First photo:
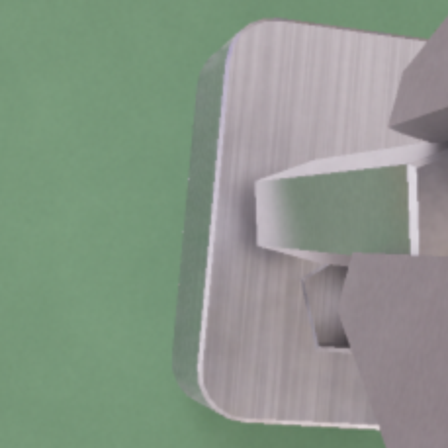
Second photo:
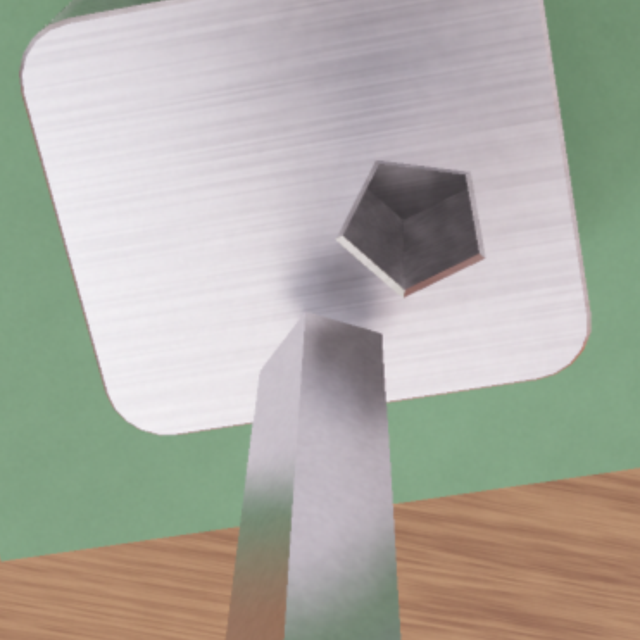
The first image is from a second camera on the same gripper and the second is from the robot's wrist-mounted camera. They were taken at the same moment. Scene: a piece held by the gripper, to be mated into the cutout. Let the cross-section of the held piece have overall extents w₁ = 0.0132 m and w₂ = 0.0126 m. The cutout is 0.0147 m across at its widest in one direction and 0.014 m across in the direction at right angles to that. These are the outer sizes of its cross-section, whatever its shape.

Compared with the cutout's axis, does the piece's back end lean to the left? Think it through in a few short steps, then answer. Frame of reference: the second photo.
Leading end at (327, 367)
30 mm back along its center line: (323, 549)
If it were straight, that would be at (308, 551)
The difference has a component of 14.1 px to the right
At about 12.4 px/mm, that's 14.1 / 12.4 = 1.1 mm
Its back end leans asin(1.1 / 30) = 2° that way, so its leading end points to the left
Final answer: No

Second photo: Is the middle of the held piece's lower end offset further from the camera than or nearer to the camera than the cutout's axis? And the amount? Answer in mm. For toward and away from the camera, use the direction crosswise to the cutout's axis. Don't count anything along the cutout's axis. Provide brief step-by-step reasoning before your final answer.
The second photo: leading end at (327, 367), cutout at (414, 226)
The first photo: leading end at (298, 211), cutout at (356, 302)
Let g be the gap along the axis, d the offset away from the second photo's camera, and s the offset to the right in the second photo
s ≈ -8.4 mm
In the second photo it looks 14.2 mm out along the axis: 0.39 g + 0.92 d + 0.07 s = 14.2
In the first photo it looks -8.2 mm out along the axis: 0.25 g - 0.94 d - 0.23 s = -8.2
Solving: g = 7.7 mm, d = 12.8 mm
Final answer: 12.8 mm further

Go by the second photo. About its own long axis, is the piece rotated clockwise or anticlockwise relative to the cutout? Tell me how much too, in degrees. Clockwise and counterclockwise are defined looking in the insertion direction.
10° clockwise
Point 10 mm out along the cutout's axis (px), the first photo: (376, 304)
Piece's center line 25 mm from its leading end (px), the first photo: (346, 211)
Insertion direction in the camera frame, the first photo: [-0.33, 0.04, 0.94]
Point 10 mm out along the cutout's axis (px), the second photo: (415, 266)
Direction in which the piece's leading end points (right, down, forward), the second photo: [-0.01, -0.29, 0.96]
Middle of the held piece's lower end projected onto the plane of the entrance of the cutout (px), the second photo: (331, 332)
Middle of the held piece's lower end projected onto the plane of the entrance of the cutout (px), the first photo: (286, 214)
